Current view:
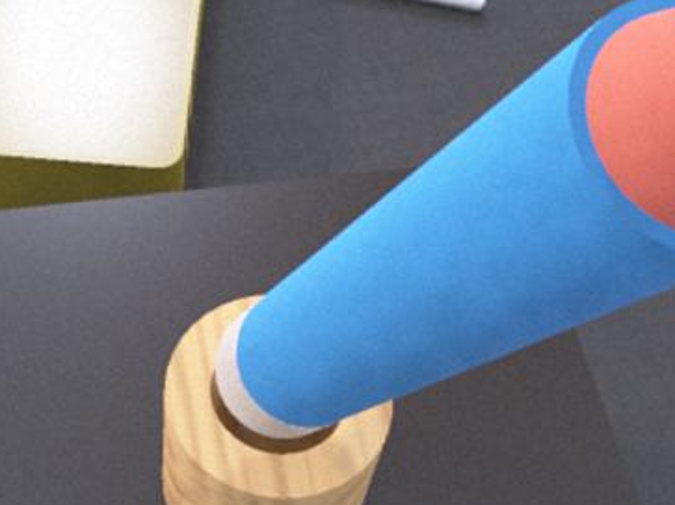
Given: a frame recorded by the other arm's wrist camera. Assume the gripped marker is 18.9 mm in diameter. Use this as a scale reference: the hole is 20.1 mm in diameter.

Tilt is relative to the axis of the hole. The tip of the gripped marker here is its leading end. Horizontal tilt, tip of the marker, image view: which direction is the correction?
Right
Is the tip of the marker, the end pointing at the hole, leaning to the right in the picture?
No
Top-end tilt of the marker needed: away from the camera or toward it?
The top end needs tilting 15° away from the camera.
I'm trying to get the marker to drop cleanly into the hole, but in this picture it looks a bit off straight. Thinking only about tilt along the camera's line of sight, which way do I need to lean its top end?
Away from the camera
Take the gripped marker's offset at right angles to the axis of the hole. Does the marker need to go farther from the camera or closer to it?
Farther from the camera, by 1 mm.
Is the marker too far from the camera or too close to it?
Too close to the camera, by 1 mm.
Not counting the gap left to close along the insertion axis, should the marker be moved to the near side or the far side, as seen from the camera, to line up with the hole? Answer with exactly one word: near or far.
far
